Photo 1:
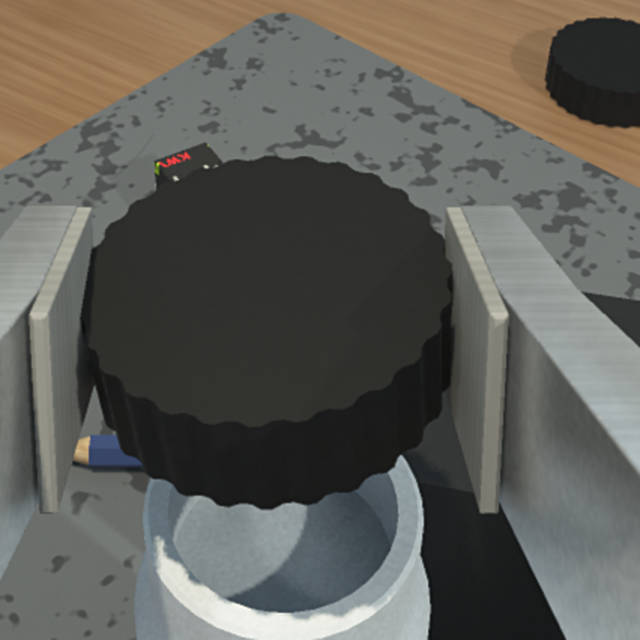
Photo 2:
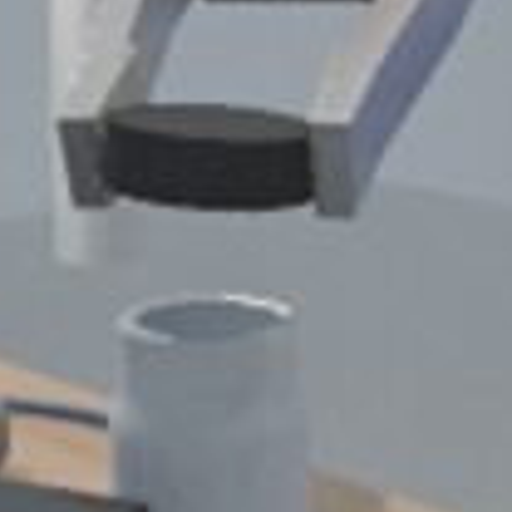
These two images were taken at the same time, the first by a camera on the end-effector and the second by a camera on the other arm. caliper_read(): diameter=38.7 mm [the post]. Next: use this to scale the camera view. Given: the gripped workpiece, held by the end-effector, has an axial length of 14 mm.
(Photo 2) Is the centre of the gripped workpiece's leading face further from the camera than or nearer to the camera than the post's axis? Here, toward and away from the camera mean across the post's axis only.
nearer
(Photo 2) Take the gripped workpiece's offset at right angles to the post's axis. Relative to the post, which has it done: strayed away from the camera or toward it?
toward
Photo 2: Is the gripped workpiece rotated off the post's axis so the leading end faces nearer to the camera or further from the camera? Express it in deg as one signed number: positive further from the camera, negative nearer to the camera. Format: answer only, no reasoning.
2
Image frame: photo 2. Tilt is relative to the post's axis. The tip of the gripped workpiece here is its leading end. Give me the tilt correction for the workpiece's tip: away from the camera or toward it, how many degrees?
Toward the camera, 2°
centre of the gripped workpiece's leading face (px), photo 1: (273, 356)
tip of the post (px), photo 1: (283, 505)
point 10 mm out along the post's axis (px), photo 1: (283, 460)
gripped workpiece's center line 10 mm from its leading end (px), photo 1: (266, 300)
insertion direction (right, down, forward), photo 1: [0.00, 0.80, 0.61]
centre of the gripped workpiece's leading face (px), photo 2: (210, 188)
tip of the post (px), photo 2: (208, 317)
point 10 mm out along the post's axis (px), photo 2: (207, 272)
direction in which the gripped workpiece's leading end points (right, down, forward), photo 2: [-0.09, 0.92, 0.39]
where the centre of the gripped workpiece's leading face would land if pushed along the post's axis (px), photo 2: (211, 320)
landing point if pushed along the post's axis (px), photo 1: (273, 492)
